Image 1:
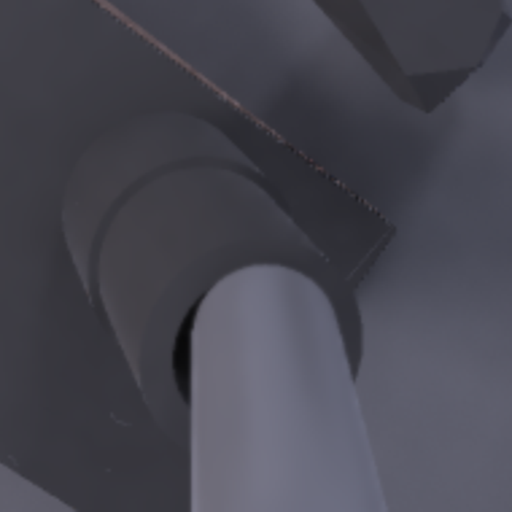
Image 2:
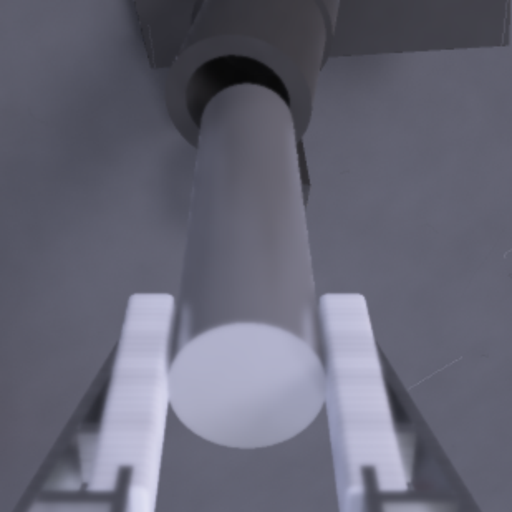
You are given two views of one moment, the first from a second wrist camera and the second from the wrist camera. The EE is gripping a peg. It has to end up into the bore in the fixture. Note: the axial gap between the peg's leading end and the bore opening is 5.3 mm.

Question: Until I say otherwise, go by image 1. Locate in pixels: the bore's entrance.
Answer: [253, 351]
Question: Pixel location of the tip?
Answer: [265, 335]
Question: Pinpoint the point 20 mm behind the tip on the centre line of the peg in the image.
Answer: [273, 395]
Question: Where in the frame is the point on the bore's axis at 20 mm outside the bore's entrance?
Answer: [291, 409]
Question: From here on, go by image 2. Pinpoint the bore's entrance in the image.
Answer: [237, 102]
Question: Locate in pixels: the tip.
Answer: [246, 127]
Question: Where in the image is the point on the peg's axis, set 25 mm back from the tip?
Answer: [246, 172]
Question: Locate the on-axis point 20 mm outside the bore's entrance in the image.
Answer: [222, 147]
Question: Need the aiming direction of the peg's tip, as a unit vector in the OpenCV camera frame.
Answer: [0.00, -0.43, 0.90]
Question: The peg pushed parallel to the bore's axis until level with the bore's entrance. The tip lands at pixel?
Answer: [250, 116]
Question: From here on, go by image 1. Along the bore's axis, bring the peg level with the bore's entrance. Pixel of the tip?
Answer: [256, 322]
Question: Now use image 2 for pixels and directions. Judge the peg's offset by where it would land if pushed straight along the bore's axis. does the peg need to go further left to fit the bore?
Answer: yes
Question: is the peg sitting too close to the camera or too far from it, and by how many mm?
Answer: too far from the camera, 2.6 mm
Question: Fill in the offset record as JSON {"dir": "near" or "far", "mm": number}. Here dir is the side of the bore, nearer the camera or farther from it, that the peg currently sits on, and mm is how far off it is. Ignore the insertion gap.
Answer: {"dir": "far", "mm": 2.6}
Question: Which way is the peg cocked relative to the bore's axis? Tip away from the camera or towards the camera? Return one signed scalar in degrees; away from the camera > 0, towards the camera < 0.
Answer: 11.7
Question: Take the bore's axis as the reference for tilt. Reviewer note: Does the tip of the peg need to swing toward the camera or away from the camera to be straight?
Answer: The tip needs to swing 11.7° toward the camera.
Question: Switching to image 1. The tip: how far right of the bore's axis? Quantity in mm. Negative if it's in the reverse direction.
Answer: 0.4
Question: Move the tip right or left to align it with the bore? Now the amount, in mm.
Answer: 0.4 mm left
